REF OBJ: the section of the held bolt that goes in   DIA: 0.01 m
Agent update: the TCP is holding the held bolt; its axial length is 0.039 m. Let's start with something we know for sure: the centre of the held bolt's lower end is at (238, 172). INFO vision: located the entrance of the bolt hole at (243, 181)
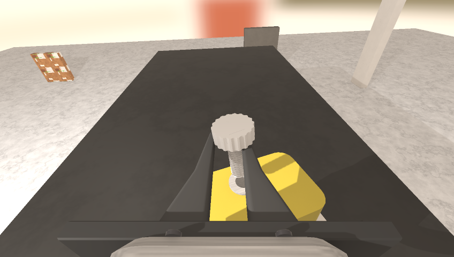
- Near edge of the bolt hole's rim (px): (243, 187)
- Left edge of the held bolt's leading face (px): (231, 172)
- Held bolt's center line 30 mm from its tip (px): (234, 137)
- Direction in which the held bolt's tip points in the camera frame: [0.13, 0.80, 0.58]
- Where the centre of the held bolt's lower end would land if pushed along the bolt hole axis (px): (238, 181)

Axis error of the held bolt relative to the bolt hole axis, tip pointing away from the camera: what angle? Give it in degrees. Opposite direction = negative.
-1
